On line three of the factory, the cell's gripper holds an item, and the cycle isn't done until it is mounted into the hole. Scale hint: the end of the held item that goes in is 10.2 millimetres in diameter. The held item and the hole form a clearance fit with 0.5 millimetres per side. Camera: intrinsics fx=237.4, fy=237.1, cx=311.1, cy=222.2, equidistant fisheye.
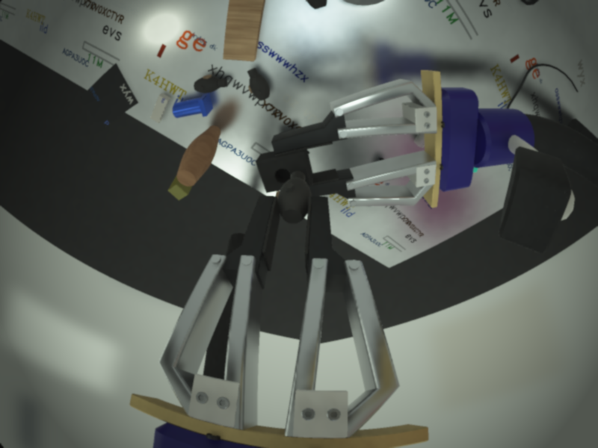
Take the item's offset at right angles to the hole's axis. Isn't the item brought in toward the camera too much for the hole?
Yes

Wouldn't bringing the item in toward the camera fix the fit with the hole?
No

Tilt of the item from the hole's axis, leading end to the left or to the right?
Left

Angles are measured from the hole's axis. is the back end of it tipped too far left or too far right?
right

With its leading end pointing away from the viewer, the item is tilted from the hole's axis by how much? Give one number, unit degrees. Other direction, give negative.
-8

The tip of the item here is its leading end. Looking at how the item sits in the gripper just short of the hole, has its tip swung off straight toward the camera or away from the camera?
Its tip has swung 8° toward the camera.
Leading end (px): [297, 176]
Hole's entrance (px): [282, 176]
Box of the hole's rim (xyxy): [275, 169, 290, 183]
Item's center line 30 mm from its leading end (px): [293, 206]
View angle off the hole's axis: 29°
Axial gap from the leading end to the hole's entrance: 0.9 mm
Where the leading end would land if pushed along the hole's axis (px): [298, 176]
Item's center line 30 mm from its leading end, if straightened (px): [291, 200]
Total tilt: 9°
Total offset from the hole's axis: 10.6 mm
